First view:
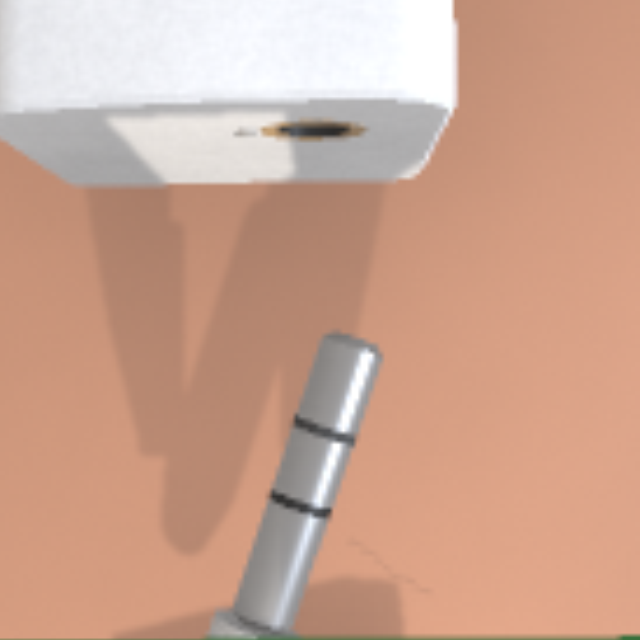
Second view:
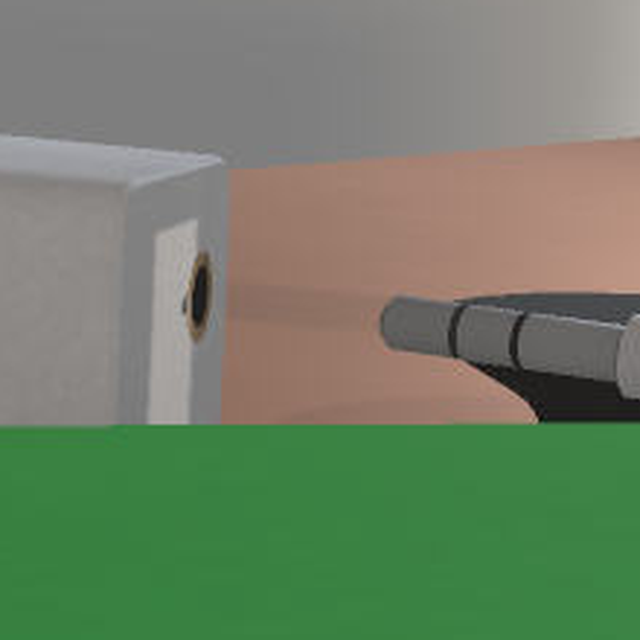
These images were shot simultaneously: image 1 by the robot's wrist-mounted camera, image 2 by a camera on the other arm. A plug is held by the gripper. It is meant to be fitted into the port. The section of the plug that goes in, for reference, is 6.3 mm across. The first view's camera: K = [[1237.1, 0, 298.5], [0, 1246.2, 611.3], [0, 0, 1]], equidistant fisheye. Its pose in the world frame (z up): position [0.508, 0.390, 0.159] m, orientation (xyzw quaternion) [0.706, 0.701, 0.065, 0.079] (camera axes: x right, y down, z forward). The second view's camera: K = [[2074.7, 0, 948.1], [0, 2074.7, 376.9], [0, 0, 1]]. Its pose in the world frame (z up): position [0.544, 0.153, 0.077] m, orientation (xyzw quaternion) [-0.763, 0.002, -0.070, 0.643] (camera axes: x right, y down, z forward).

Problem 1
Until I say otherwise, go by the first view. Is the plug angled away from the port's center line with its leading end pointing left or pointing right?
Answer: right
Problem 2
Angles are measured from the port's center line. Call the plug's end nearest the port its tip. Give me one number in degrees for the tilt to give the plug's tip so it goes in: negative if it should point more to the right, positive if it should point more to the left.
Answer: +19°
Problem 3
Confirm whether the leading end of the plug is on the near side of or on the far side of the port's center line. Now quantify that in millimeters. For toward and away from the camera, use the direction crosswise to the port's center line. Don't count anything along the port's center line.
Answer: 2 mm to the far side
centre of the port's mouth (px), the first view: (313, 130)
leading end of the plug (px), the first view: (355, 338)
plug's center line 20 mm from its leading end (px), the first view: (290, 531)
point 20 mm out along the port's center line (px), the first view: (315, 336)
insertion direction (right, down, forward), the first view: [-0.01, -0.98, -0.20]
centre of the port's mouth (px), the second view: (199, 296)
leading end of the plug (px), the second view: (389, 321)
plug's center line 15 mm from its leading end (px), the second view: (509, 338)
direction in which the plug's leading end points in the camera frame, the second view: [-0.97, -0.13, 0.22]
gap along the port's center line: 20 mm
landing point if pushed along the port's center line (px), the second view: (208, 305)
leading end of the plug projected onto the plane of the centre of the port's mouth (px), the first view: (354, 133)
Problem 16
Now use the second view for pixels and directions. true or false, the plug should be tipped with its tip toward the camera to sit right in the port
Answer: true
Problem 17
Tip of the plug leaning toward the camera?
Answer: No
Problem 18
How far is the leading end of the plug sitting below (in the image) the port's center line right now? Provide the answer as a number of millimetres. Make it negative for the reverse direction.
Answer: 1
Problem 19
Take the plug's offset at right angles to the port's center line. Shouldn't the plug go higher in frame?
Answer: Yes
